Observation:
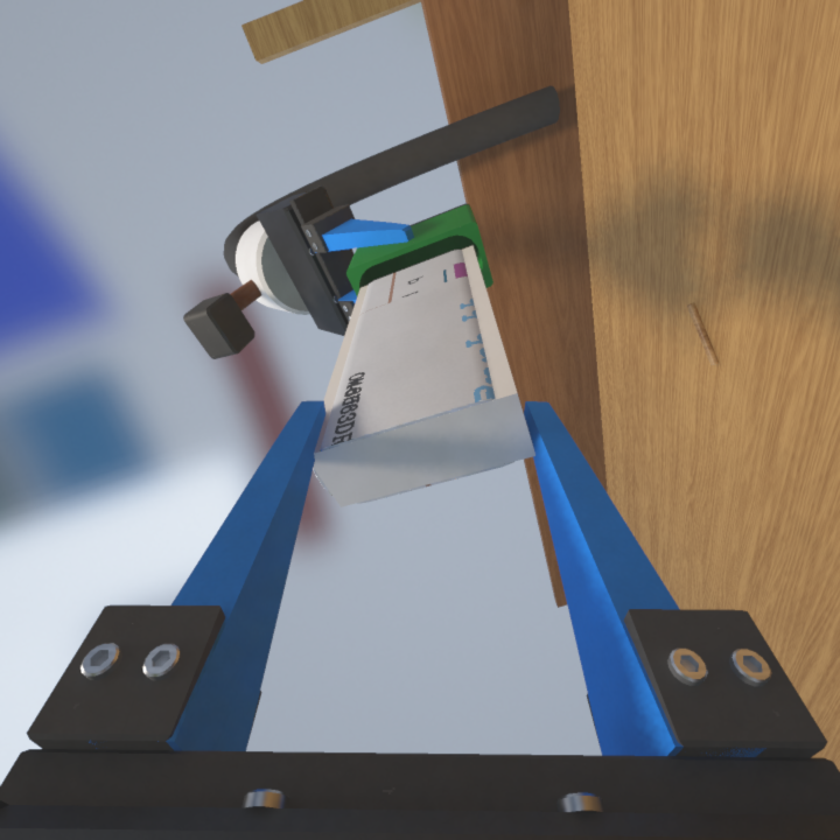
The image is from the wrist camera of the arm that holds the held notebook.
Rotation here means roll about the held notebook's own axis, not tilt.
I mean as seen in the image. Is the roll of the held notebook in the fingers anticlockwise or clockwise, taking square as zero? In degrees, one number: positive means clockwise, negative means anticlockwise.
-21
